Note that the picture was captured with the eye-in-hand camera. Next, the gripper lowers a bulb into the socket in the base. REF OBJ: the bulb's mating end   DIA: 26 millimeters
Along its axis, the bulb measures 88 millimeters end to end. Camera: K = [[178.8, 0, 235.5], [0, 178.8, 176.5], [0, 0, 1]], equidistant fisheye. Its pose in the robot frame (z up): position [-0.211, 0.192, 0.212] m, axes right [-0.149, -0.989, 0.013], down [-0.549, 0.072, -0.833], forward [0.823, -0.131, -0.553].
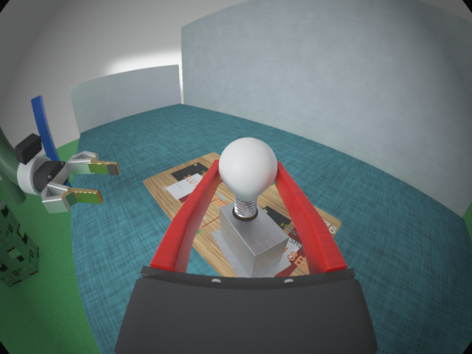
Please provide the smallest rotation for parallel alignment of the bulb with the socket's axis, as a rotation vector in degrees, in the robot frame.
[0, 0, 0]
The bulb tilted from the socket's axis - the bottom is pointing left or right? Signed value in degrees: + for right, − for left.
-0.2
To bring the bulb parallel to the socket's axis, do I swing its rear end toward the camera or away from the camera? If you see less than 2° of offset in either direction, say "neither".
neither
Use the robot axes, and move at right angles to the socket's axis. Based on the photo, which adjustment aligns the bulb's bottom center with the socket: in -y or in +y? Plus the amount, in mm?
0 mm
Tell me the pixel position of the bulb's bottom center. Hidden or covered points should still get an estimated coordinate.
(245, 210)
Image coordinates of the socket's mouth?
(245, 211)
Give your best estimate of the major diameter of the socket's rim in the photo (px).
22
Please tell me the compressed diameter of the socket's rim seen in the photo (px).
15
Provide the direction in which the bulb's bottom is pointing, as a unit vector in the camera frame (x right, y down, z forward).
[-0.02, 0.83, 0.55]
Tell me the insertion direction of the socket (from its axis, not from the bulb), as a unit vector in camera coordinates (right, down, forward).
[-0.01, 0.83, 0.55]
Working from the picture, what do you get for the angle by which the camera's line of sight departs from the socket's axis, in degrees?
45.5
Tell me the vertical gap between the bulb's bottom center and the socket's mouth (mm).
2
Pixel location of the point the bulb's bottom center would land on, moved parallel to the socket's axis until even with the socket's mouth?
(245, 211)
